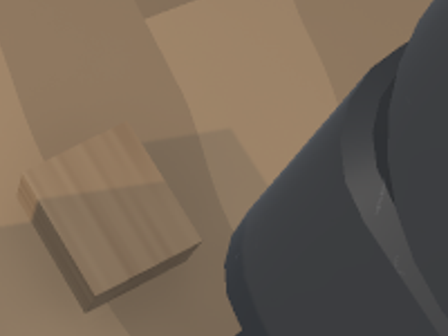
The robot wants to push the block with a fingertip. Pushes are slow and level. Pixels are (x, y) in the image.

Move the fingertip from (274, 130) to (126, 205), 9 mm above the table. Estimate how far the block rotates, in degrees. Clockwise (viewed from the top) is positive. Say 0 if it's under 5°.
0
